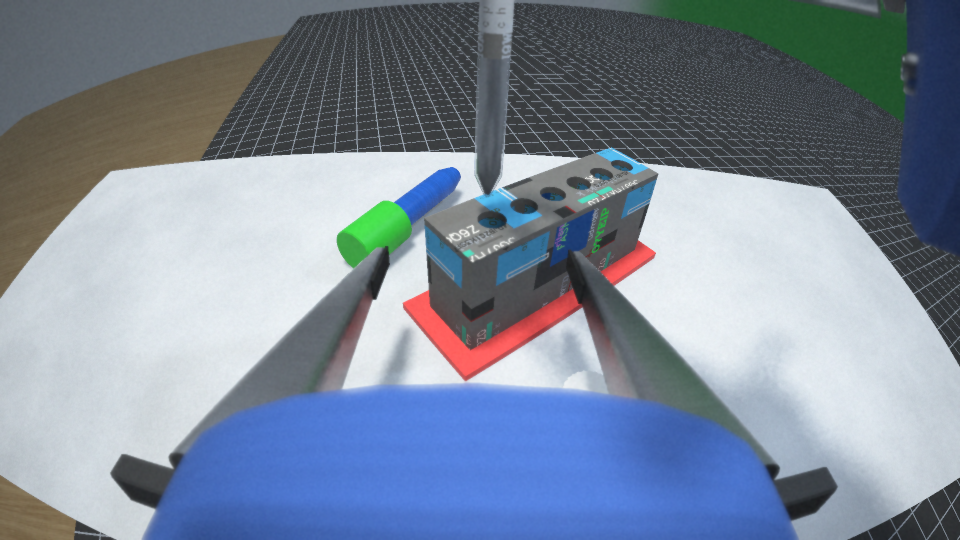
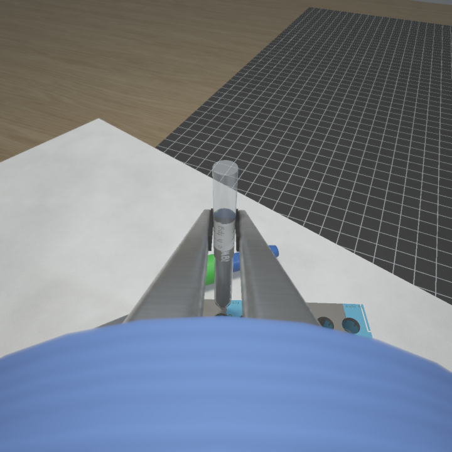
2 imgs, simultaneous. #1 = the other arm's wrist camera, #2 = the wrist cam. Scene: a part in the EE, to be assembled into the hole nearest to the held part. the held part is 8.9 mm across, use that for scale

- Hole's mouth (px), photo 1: x=492, y=219
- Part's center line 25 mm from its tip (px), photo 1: x=490, y=124
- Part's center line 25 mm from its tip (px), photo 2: x=223, y=281
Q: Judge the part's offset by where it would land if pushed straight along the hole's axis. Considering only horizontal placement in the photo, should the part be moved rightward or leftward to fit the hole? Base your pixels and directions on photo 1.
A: It should be moved rightward.
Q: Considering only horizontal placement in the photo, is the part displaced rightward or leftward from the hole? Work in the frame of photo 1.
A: It's displaced leftward.
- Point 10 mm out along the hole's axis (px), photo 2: x=221, y=311
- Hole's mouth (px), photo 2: x=221, y=321
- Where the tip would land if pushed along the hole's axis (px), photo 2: x=222, y=314
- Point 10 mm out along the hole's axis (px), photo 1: x=493, y=193
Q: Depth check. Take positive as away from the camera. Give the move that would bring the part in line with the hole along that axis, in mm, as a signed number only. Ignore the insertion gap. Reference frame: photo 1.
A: -4
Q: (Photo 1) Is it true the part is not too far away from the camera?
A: No
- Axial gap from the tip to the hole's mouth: 7 mm
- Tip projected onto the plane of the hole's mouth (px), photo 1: x=486, y=212
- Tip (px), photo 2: x=222, y=308
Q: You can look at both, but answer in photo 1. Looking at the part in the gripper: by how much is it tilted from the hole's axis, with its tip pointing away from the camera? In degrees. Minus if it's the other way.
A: 0.0
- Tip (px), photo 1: x=487, y=195
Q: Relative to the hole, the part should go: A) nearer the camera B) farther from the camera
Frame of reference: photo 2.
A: A
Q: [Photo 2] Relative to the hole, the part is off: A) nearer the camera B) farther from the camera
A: B
